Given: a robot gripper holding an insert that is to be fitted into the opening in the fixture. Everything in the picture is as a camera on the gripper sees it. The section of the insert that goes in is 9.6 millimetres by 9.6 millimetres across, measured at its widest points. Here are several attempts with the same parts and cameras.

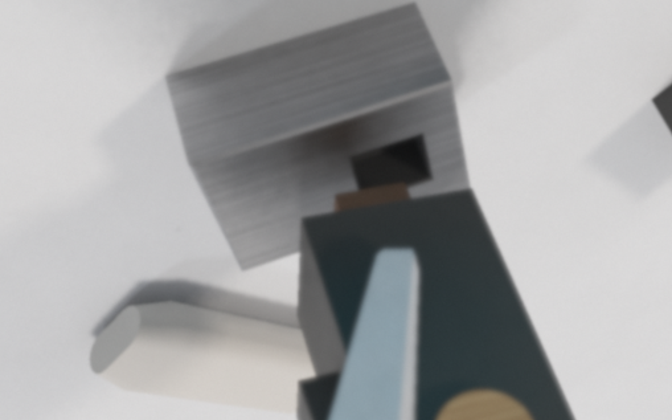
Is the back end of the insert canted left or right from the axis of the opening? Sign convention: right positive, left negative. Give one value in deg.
0
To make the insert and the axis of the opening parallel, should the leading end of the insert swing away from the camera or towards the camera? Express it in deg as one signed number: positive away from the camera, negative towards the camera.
0
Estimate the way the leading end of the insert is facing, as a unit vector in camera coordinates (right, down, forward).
[-0.39, -0.74, 0.55]
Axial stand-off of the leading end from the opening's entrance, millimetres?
5.0 mm

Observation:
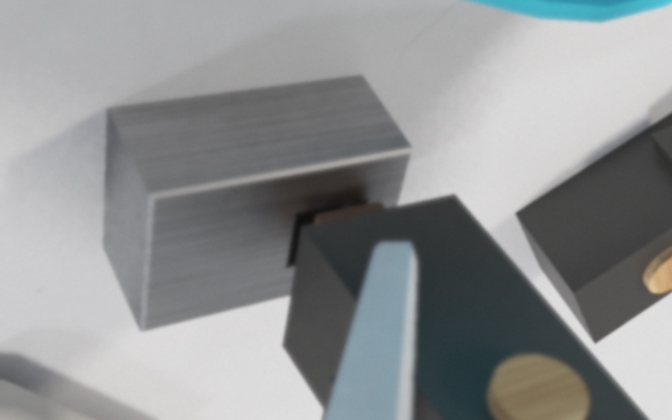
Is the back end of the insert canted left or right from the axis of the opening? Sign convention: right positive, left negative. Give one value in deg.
4
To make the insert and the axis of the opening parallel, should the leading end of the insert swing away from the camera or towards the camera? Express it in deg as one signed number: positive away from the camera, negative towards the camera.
-3
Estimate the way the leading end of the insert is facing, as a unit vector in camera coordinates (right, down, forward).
[-0.59, -0.60, 0.53]
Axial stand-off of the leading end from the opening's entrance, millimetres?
1.5 mm

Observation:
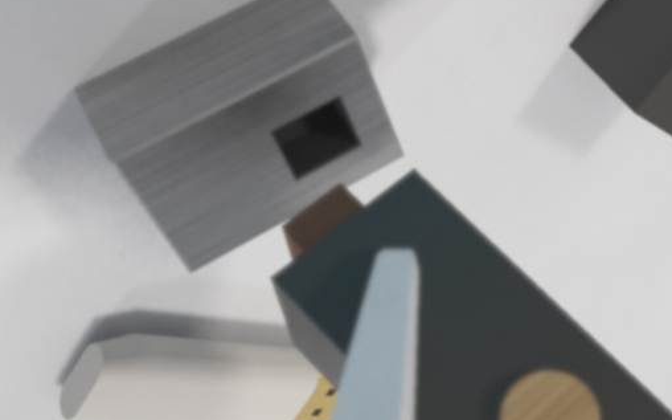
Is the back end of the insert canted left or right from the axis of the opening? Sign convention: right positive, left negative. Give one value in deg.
11
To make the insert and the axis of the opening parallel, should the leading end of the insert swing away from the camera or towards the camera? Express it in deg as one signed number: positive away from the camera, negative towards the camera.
16
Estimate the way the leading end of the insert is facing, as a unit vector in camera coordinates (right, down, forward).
[-0.72, -0.64, 0.28]
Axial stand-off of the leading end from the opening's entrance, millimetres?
13.4 mm

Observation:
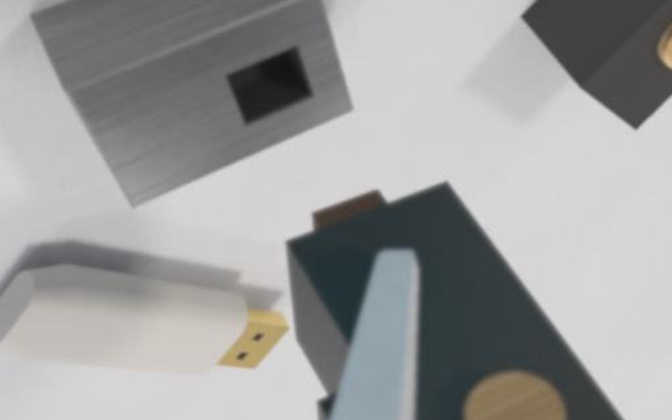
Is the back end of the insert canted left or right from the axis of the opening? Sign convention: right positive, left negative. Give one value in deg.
2
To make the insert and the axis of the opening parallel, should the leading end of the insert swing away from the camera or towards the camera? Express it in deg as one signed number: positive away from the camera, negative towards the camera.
0
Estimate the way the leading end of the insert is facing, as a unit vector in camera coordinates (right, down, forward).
[-0.56, -0.66, 0.50]
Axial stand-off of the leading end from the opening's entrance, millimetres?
22.8 mm

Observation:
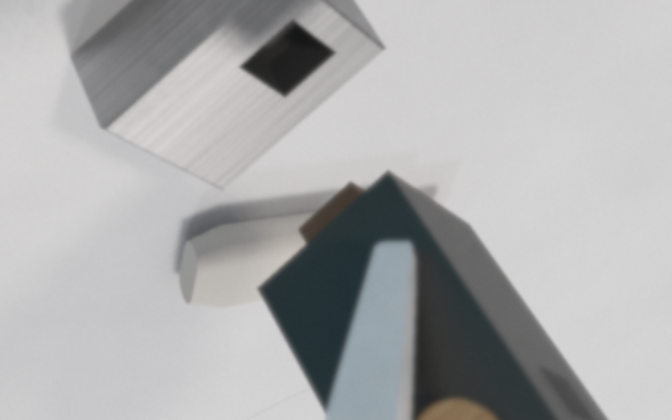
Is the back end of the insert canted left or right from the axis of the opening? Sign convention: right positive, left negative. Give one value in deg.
2
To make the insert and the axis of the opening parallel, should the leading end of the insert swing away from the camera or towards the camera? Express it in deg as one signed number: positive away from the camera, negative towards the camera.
0
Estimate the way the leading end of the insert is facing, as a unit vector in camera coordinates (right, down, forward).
[-0.54, -0.67, 0.51]
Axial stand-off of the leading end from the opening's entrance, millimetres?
29.0 mm

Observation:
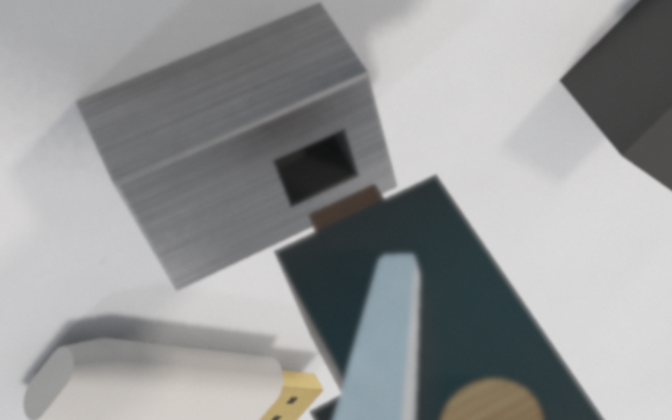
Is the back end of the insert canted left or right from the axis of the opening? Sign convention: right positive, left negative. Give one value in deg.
0
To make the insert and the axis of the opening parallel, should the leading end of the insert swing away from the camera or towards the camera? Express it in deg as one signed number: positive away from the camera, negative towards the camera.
0
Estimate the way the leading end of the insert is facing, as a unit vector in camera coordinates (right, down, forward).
[-0.53, -0.67, 0.52]
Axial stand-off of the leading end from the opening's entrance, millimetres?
10.2 mm

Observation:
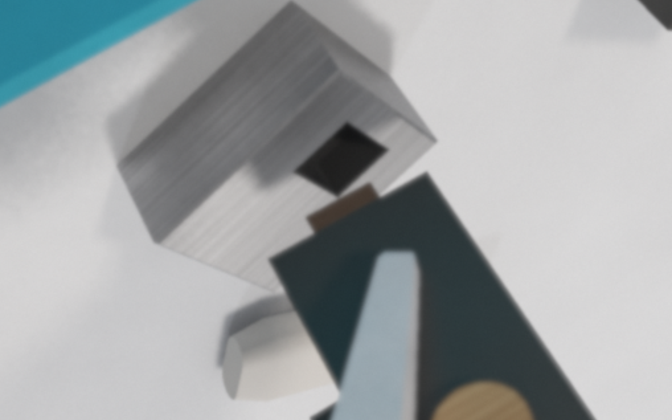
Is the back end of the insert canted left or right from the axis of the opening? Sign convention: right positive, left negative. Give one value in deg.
-1
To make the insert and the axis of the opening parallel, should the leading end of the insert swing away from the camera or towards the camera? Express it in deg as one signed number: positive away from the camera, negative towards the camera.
0
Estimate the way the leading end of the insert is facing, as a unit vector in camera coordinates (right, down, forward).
[-0.53, -0.67, 0.52]
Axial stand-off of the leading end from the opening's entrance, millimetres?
11.6 mm

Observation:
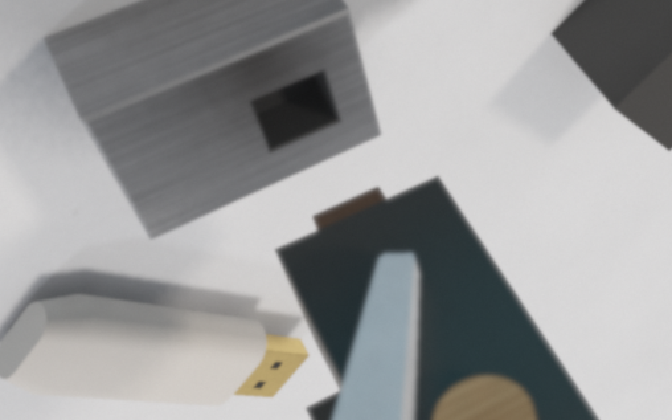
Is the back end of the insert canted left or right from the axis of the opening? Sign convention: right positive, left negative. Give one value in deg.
-1
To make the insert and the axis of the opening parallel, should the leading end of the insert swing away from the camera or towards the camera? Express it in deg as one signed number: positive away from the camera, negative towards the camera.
-2
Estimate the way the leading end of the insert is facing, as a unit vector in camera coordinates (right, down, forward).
[-0.51, -0.66, 0.55]
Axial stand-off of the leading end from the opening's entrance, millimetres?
12.8 mm
